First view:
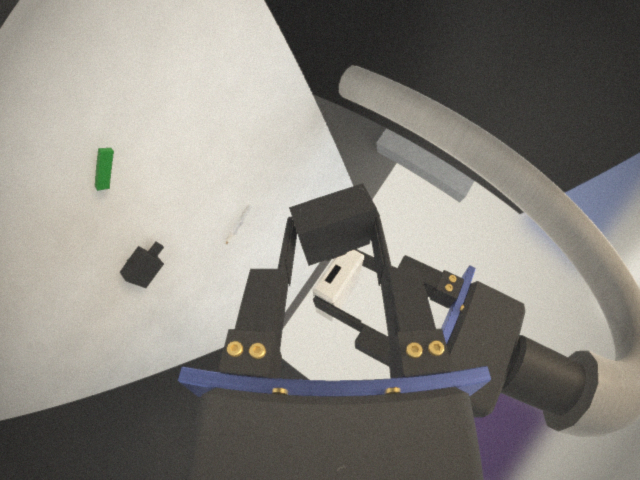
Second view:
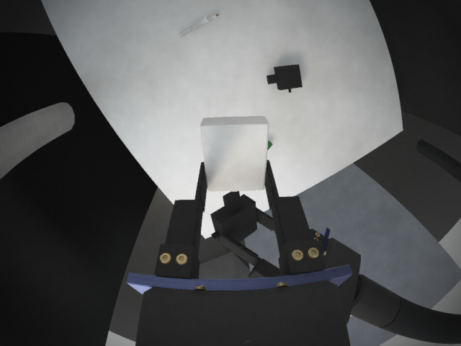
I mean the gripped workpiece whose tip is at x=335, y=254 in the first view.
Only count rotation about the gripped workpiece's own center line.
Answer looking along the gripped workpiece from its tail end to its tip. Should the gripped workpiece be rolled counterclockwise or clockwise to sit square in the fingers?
Clockwise

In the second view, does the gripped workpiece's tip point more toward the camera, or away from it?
Toward

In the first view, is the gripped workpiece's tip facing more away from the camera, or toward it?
Away
